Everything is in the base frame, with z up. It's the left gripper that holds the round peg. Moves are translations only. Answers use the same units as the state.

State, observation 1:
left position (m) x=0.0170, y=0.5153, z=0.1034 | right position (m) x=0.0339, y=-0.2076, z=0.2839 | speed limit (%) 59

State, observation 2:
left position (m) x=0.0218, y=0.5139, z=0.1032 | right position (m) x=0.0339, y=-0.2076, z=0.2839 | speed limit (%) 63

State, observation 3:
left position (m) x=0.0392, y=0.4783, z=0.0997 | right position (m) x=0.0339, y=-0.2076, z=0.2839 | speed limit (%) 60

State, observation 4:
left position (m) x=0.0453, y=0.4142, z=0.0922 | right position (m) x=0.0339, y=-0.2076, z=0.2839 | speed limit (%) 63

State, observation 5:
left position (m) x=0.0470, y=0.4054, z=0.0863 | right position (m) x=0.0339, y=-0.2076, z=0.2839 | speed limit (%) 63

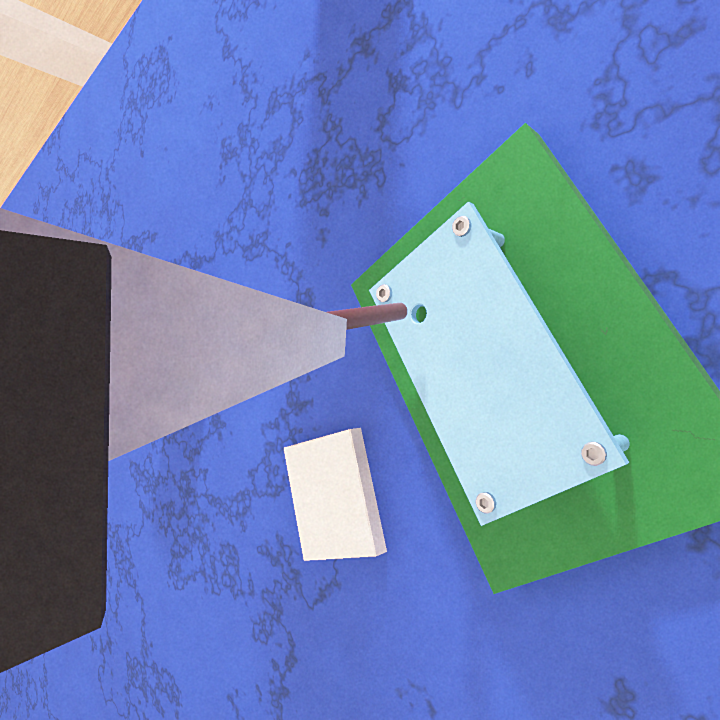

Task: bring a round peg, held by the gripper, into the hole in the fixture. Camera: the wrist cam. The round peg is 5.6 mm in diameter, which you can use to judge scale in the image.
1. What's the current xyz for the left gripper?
x=0.0470, y=0.4054, z=0.0863

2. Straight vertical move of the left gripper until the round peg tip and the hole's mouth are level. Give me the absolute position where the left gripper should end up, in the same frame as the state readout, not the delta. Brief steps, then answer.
Now at x=0.0470, y=0.4054, z=0.0863
Move by x=0.0000, y=0.0000, z=-0.0105
x: 0.0470 + 0.0000 = 0.0470
y: 0.4054 + 0.0000 = 0.4054
z: 0.0863 - 0.0105 = 0.0758
So: x=0.0470, y=0.4054, z=0.0758

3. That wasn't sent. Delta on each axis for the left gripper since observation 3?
x=0.0078, y=-0.0729, z=-0.0134

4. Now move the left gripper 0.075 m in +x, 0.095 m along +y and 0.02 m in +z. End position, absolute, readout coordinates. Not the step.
x=0.1220, y=0.5004, z=0.1063
